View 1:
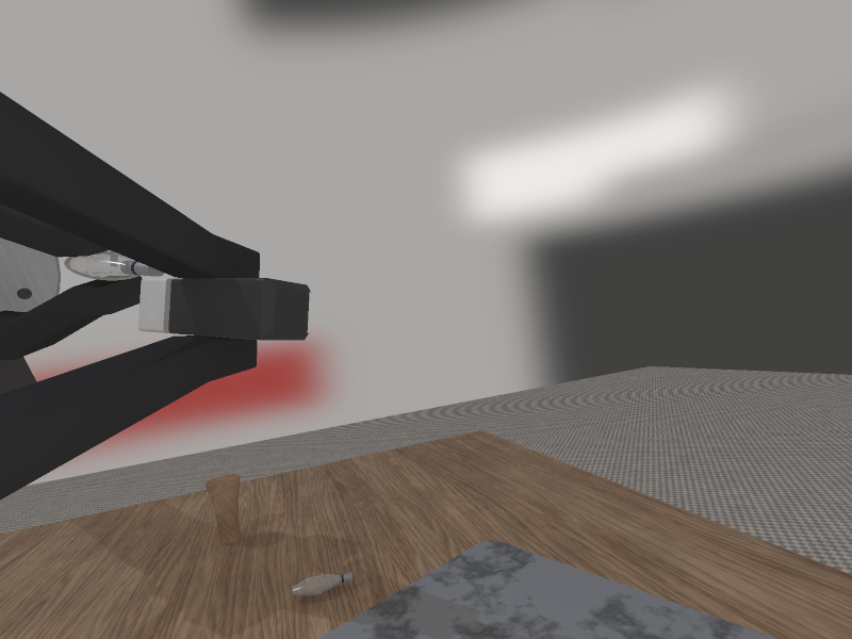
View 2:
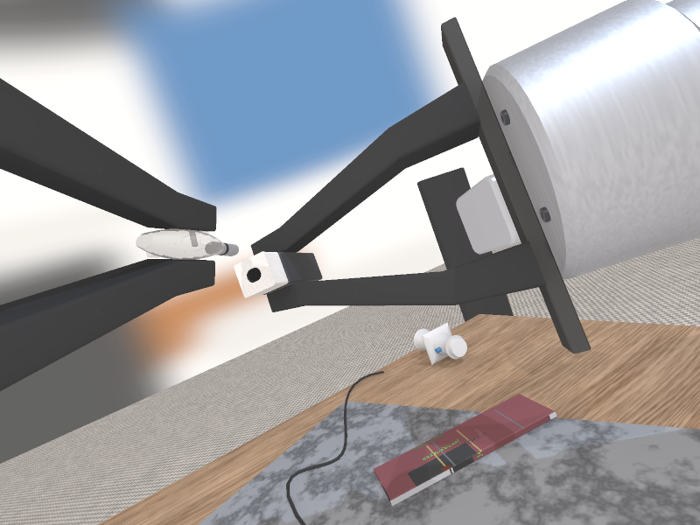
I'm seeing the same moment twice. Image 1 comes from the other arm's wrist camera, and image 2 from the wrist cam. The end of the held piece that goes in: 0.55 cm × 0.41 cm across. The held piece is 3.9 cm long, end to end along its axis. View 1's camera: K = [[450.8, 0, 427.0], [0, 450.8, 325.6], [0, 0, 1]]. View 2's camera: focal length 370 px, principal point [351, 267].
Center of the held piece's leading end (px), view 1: [156, 269]
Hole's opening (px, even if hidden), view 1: [167, 306]
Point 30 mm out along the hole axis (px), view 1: [102, 304]
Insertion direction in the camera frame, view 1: [0.91, 0.04, -0.42]
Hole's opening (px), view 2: [253, 275]
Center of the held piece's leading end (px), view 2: [233, 250]
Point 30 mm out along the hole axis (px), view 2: [196, 279]
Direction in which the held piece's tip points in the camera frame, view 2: [0.35, 0.03, 0.93]
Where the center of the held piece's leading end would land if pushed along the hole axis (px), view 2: [243, 250]
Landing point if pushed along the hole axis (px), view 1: [171, 269]
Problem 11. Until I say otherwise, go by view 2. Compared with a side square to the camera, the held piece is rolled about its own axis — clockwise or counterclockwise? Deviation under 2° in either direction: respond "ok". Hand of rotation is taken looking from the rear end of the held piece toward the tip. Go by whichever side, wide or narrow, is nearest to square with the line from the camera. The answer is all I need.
Counterclockwise
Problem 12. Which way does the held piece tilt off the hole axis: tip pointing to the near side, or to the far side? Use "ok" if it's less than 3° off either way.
ok
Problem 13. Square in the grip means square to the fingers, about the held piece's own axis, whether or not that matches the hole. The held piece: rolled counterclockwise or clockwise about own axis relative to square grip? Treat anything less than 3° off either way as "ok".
Counterclockwise
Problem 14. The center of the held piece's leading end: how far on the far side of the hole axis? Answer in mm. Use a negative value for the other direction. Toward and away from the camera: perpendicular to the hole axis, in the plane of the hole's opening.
+4.3
